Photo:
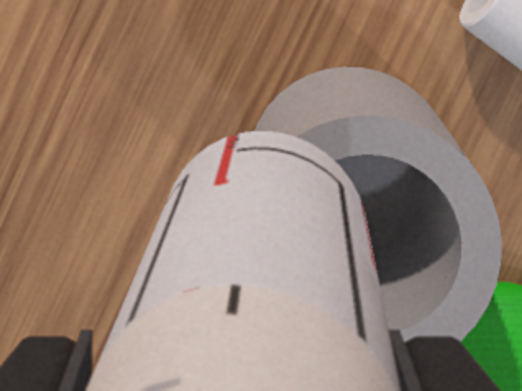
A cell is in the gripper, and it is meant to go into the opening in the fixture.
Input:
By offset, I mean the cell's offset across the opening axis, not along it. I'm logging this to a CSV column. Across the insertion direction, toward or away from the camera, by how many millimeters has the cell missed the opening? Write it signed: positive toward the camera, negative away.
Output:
10.1
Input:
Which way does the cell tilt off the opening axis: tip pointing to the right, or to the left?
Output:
right
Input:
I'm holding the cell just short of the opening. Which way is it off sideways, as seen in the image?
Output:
Left.
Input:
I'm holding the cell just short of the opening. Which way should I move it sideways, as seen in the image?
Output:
Right.
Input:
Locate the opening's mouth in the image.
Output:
(369, 245)
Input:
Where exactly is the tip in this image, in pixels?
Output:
(264, 231)
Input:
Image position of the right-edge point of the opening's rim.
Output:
(460, 236)
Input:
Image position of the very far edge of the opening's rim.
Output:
(380, 334)
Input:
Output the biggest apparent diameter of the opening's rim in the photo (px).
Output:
184
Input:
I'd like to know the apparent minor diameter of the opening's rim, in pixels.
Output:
178
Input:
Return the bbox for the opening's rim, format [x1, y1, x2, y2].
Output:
[278, 154, 461, 334]
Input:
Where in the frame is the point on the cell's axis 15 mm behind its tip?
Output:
(257, 300)
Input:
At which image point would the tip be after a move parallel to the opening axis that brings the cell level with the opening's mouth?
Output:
(266, 186)
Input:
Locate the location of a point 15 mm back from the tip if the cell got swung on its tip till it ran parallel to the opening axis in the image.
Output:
(262, 301)
